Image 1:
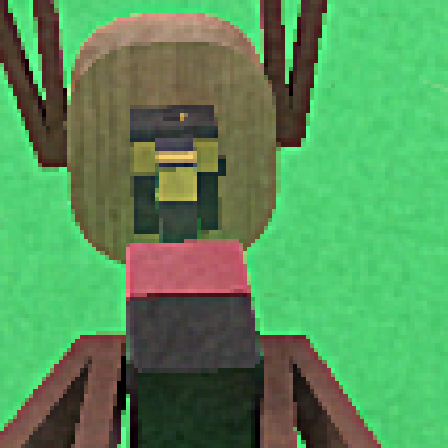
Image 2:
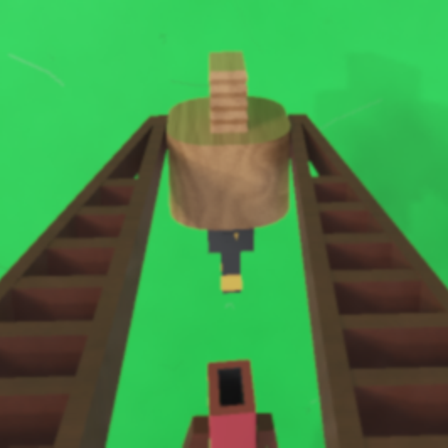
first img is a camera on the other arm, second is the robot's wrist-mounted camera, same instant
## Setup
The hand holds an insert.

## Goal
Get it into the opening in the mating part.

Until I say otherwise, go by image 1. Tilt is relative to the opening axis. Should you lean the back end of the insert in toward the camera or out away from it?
toward
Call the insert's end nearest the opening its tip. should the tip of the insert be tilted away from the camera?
yes
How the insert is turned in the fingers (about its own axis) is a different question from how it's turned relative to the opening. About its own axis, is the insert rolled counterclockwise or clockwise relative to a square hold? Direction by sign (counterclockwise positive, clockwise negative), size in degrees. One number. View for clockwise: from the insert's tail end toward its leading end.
3
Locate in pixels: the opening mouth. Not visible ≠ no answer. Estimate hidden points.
[184, 326]
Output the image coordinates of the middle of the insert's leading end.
[178, 208]
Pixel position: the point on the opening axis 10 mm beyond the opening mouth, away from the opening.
[180, 283]
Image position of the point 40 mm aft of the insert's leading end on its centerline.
[168, 113]
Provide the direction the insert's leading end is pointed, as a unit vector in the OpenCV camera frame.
[0.07, 0.24, -0.97]
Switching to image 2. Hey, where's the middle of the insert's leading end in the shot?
[230, 280]
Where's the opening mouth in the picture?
[230, 386]
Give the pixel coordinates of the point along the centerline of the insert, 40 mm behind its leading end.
[227, 106]
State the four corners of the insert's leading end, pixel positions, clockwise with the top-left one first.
[221, 268], [238, 267], [240, 292], [222, 293]
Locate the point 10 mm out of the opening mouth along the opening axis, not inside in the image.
[230, 350]
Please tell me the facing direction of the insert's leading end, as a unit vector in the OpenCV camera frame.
[0.00, 0.97, 0.26]
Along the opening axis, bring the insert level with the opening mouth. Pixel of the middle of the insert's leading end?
[232, 387]
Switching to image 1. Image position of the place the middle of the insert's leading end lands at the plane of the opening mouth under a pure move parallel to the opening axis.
[189, 321]
